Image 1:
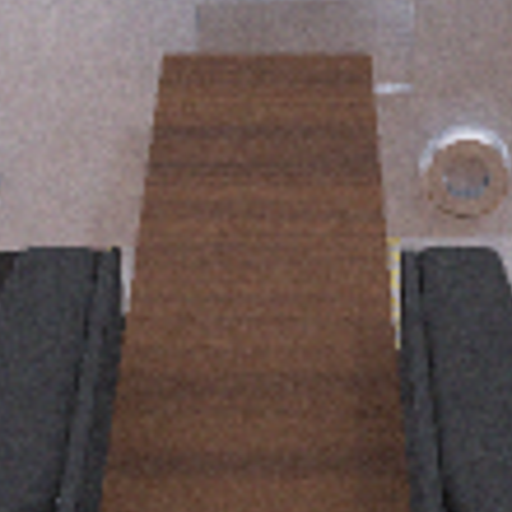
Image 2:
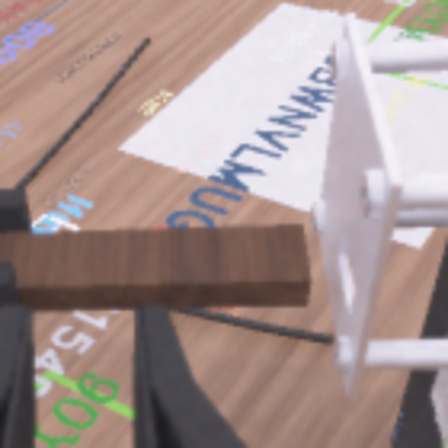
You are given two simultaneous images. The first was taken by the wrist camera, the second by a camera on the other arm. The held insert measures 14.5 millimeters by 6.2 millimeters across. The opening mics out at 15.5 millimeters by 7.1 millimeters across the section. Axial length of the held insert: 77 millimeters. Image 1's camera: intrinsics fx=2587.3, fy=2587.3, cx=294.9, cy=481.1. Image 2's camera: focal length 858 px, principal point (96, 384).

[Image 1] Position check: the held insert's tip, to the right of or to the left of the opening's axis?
Left
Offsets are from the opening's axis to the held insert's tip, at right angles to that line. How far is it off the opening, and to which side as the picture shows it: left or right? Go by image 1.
3 mm to the left
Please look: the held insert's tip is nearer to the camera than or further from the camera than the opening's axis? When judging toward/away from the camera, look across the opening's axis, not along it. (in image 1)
Further
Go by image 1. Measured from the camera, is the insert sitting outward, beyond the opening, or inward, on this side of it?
Outward
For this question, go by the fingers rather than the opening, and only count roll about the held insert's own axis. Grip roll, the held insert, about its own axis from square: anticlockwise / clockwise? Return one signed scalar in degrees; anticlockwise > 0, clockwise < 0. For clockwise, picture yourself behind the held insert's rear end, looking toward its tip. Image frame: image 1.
0
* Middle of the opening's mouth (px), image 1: (304, 47)
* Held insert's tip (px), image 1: (266, 95)
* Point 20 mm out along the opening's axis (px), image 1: (305, 144)
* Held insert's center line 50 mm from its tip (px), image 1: (259, 407)
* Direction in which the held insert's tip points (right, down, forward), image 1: [0.00, -0.46, 0.89]
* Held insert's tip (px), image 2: (306, 264)
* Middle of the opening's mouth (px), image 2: (346, 268)
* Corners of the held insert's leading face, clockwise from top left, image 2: (303, 223), (312, 280), (308, 306), (300, 250)
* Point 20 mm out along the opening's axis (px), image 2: (228, 271)
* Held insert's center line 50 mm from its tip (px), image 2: (26, 271)
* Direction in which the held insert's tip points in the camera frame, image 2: [0.99, -0.01, -0.10]
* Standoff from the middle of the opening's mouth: 0.006 m
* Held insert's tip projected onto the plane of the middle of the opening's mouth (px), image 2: (343, 263)
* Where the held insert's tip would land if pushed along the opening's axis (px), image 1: (267, 66)
